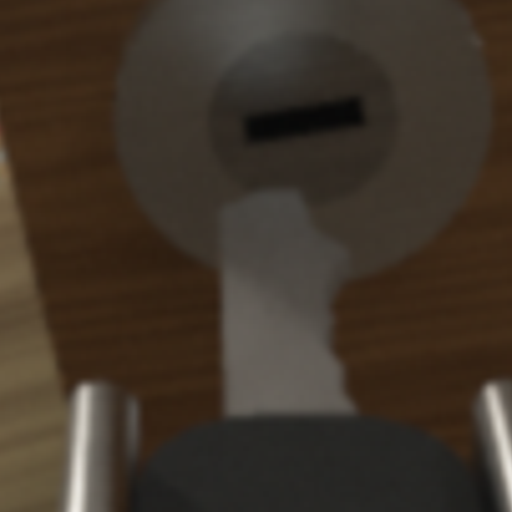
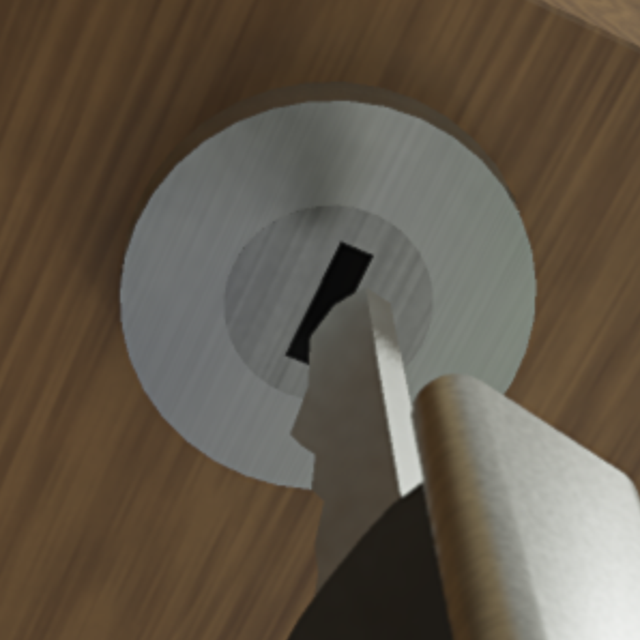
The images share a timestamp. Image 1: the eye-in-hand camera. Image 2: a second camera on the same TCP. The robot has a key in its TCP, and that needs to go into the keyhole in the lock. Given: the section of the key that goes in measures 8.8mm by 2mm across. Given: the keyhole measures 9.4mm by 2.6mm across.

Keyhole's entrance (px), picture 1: (303, 120)
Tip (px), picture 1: (279, 202)
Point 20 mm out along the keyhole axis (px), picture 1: (318, 239)
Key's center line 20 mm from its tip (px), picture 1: (291, 339)
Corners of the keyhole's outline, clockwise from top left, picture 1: (240, 115), (361, 94), (366, 125), (246, 145)
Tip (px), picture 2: (334, 329)
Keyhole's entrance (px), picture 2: (328, 305)
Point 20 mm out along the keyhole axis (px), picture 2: (345, 432)
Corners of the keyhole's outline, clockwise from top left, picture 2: (340, 240), (374, 254), (317, 368), (284, 355)
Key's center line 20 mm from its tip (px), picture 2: (353, 471)
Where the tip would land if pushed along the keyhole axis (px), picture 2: (326, 267)
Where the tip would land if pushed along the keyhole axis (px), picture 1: (274, 141)
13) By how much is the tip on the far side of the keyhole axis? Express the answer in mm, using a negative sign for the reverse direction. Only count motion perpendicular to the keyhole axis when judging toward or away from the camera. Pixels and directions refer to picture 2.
-3
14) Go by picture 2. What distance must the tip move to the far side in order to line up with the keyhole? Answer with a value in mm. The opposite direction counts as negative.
3
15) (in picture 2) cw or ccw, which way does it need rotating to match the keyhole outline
ccw
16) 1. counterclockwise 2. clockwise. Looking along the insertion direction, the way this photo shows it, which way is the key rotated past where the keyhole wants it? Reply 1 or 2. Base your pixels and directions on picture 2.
2
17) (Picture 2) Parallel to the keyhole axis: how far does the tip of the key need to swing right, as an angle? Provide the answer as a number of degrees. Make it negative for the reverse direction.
0
